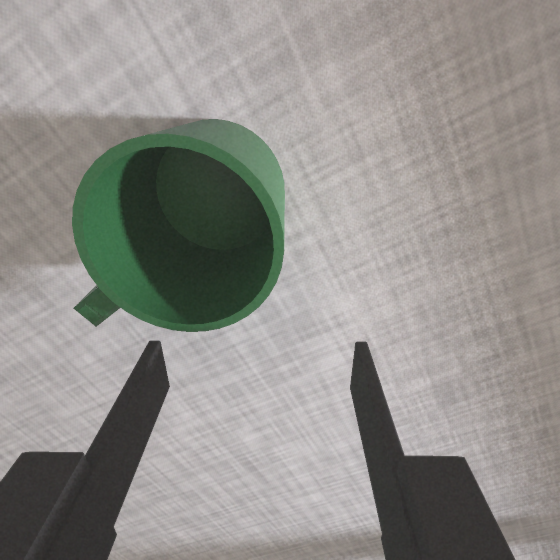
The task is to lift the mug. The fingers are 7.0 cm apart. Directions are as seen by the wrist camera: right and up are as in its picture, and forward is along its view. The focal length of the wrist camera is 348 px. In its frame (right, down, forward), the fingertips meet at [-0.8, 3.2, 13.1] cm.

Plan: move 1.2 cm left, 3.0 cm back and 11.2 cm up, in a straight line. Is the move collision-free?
No

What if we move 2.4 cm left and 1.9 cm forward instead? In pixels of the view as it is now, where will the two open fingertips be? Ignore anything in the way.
[123, 353] and [286, 354]

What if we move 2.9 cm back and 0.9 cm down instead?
[133, 418] and [373, 421]

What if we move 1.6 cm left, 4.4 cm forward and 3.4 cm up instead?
[162, 276] and [301, 276]

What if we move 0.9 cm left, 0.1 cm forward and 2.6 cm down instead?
[142, 432] and [328, 434]

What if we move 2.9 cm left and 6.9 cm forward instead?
[155, 335] and [276, 335]

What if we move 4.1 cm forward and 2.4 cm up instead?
[193, 295] and [335, 296]

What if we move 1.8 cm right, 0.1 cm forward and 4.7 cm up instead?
[213, 241] and [398, 241]

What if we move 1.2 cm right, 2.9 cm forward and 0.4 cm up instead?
[211, 339] and [364, 340]
